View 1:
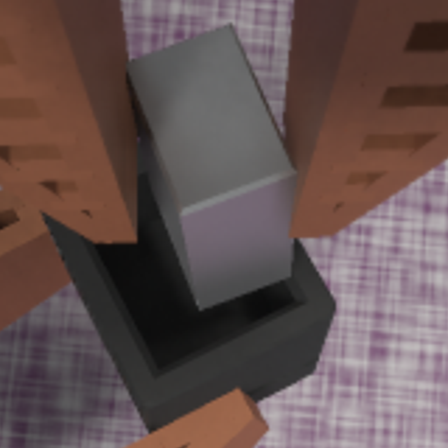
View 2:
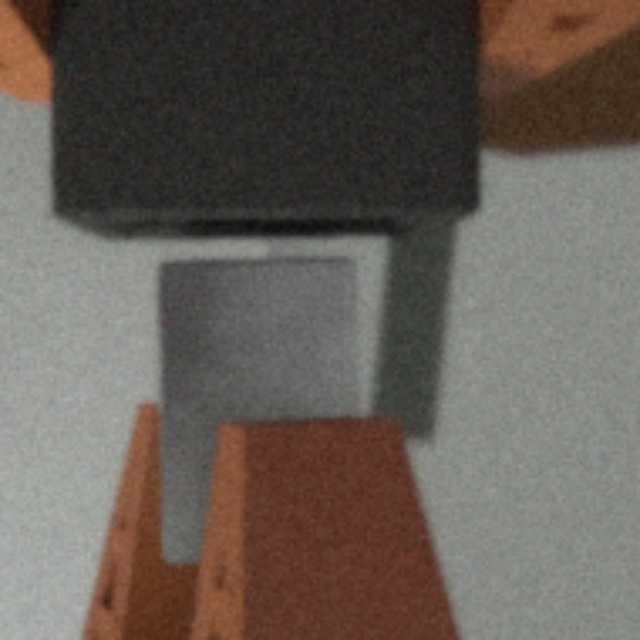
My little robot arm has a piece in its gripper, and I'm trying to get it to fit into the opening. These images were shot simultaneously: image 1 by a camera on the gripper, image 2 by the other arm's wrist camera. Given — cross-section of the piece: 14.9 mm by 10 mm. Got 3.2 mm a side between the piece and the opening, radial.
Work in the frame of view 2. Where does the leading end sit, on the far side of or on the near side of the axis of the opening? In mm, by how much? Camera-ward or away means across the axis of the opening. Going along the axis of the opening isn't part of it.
4 mm to the far side
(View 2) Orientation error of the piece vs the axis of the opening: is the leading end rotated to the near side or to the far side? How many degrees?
2.0° to the far side
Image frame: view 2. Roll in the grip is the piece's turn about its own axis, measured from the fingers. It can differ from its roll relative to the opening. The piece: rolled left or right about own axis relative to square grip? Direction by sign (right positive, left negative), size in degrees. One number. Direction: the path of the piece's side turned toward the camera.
-19.2
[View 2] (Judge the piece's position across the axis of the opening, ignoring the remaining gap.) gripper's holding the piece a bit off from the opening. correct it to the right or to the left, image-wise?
to the right
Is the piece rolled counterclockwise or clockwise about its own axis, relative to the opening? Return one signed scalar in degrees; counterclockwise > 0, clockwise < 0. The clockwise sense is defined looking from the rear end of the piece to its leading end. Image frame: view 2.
-6.9
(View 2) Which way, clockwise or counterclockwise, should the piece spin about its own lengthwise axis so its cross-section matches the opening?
Counterclockwise
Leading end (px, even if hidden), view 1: (219, 233)
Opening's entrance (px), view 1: (182, 249)
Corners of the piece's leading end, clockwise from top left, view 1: (156, 191), (236, 161), (285, 276), (201, 307)
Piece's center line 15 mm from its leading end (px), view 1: (211, 161)
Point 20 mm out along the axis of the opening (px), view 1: (170, 153)
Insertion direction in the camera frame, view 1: [0.03, 0.25, 0.97]
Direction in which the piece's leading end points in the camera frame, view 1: [0.07, 0.25, 0.96]
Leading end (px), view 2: (251, 263)
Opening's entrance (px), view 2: (265, 229)
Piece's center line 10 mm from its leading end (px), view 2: (254, 390)
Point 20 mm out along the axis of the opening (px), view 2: (269, 494)
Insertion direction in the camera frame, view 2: [-0.01, -1.00, 0.01]
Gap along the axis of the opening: 2 mm
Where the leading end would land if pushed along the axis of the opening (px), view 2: (250, 233)
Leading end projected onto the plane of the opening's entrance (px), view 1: (219, 242)
